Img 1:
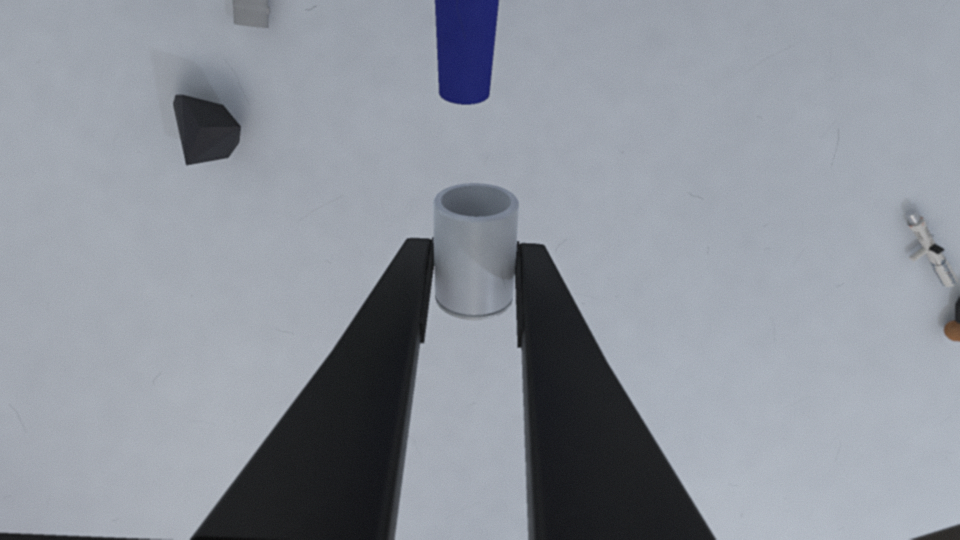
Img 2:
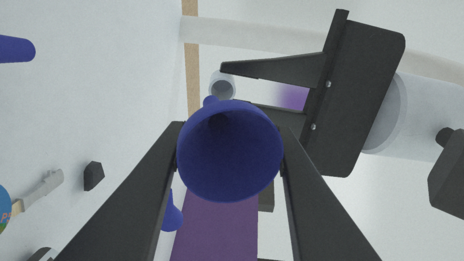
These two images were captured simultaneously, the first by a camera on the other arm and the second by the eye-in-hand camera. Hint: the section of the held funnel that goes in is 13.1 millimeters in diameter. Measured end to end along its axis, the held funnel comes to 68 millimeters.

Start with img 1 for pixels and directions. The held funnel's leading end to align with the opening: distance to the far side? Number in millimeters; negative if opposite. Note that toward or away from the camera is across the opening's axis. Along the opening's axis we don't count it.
-6.2
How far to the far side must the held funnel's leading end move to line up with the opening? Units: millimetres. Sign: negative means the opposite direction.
-6.2
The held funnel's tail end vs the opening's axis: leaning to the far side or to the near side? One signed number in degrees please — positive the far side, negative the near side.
-9
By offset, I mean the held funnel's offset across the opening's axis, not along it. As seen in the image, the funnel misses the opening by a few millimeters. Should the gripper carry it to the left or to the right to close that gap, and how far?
To the right, 2.8 mm
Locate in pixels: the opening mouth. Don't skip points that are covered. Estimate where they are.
[476, 200]
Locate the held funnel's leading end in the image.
[464, 93]
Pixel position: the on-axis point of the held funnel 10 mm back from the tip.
[465, 44]
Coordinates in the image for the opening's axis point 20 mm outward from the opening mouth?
[477, 108]
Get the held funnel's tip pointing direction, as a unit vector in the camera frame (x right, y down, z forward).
[-0.04, 0.75, 0.66]
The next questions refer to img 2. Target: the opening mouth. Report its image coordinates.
[222, 90]
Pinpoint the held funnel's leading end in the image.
[211, 103]
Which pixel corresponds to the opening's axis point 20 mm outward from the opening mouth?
[222, 100]
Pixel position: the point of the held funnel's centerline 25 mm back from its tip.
[216, 118]
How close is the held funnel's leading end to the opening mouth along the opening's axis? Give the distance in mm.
21.1 mm
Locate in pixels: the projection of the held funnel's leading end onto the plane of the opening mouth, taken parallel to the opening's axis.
[212, 93]
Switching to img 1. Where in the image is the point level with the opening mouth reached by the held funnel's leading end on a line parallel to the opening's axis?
[463, 187]
